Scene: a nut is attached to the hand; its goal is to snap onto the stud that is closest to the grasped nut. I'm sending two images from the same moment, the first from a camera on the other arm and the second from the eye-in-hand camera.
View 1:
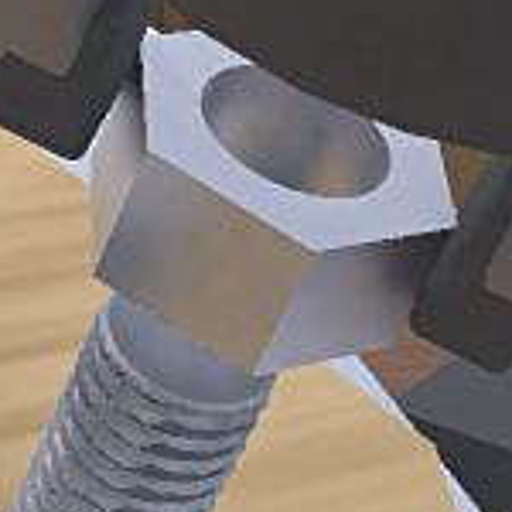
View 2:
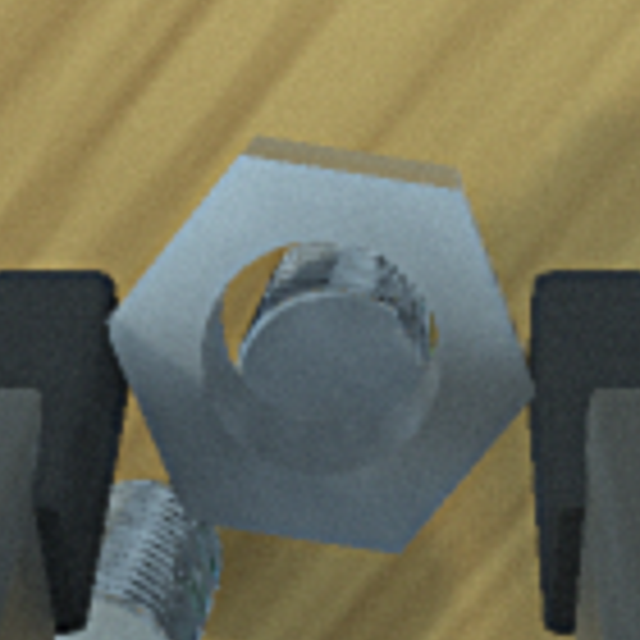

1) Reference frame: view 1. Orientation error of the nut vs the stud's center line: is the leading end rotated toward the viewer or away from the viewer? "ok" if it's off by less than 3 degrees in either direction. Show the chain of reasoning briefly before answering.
If it were straight, the nut would be seen about 53° from end-on
It's seen about 53° from end-on
Its rear end leans 53 - 53 = 0°
So: ok
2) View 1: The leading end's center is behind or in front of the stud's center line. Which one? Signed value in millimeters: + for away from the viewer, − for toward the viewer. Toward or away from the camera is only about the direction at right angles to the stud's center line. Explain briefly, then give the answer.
View 1: leading end at [236, 253], stud at [191, 338]
View 2: leading end at [330, 319], stud at [330, 388]
Let g be the gap along the axis, d the offset away from view 1's camera, and s the offset to the right in view 1
s ≈ 0.3 mm
In view 1 it looks 7.9 mm out along the axis: 0.78 g + 0.63 d = 7.9
In view 2 it looks -5.1 mm out along the axis: 0.24 g - 0.95 d - 0.2 s = -5.1
Solving: g = 4.9 mm, d = 6.5 mm
So: 6.5
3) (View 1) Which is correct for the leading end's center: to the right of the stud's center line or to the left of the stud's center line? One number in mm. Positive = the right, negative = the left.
0.3
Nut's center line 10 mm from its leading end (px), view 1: [280, 163]
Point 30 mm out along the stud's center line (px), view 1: [328, 53]
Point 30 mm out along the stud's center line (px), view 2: [309, 501]
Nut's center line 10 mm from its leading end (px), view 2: [323, 347]
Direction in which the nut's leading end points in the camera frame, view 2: [0.01, -0.20, 0.98]
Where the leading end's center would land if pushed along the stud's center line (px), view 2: [333, 307]
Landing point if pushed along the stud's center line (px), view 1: [216, 295]
